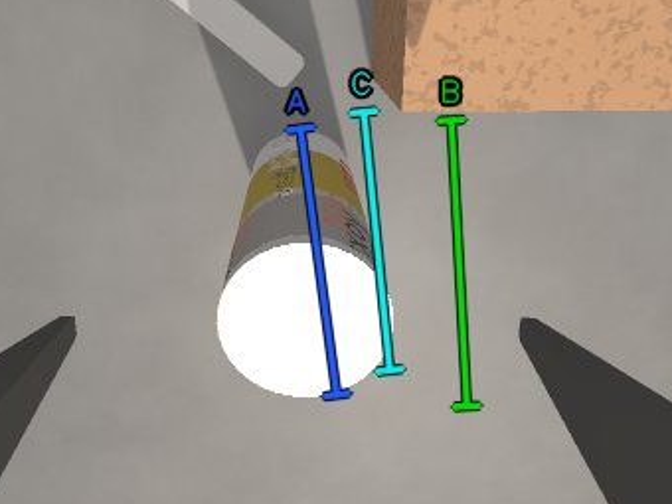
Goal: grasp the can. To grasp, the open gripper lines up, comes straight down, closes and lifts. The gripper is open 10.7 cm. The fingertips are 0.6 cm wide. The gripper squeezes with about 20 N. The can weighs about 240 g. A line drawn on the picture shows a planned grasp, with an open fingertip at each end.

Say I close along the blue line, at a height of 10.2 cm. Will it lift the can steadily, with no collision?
Yes
